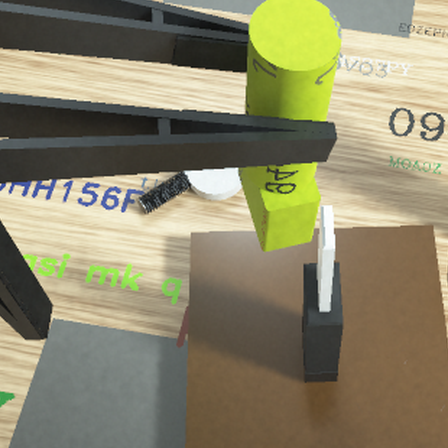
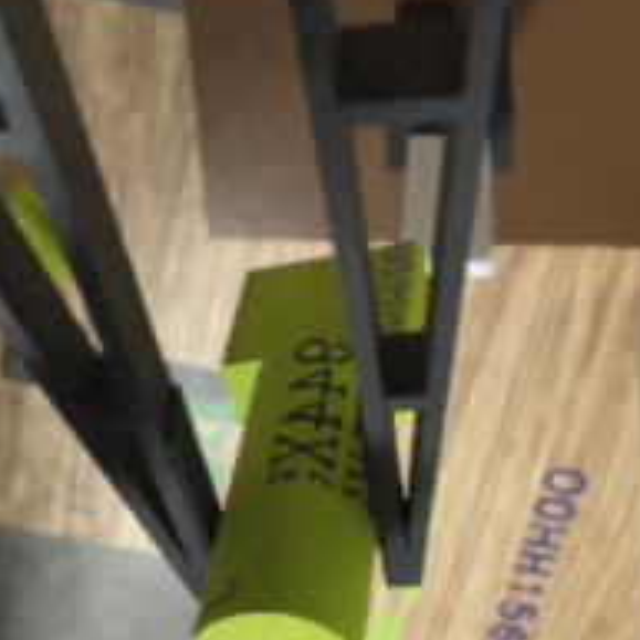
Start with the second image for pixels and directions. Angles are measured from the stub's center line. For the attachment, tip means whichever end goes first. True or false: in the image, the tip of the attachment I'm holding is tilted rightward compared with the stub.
True
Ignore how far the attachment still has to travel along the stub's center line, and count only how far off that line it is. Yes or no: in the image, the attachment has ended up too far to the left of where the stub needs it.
Yes
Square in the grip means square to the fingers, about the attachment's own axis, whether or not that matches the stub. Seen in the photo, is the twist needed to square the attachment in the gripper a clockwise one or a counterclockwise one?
It's a clockwise twist.
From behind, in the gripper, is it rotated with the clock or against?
against
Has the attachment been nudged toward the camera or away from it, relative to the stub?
Toward it
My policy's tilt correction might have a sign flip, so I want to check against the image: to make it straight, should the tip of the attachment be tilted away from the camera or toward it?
The tip should be tilted away from the camera.
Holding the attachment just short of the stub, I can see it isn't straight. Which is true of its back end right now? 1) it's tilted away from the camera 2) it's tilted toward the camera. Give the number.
1
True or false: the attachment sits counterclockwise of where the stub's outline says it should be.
True.
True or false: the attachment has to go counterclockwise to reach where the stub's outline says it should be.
False.
